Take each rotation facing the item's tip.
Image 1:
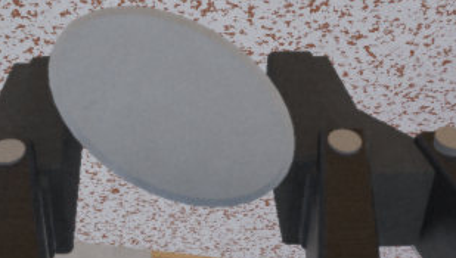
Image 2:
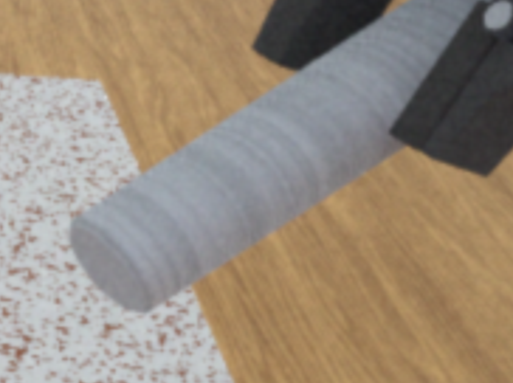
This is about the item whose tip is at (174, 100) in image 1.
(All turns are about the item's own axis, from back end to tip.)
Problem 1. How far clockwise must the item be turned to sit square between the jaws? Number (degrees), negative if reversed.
31.8
